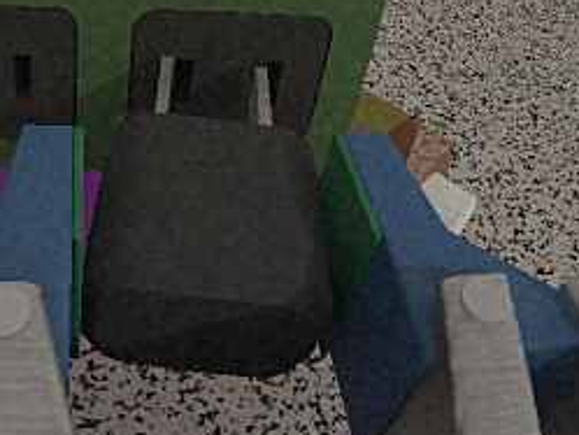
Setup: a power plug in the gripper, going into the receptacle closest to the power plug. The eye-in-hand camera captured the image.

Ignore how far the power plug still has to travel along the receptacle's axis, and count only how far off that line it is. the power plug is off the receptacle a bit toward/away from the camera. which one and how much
toward, 1.9 mm

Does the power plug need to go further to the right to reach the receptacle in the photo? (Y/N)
Y

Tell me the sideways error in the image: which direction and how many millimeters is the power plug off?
Left, 2.0 mm

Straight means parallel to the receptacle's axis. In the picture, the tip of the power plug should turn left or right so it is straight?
left

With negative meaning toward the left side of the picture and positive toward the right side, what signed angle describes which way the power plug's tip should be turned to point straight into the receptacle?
-8°

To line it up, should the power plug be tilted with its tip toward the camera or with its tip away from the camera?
Tilt it 3° with its tip toward the camera.

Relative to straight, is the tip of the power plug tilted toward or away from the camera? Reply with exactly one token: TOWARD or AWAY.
AWAY
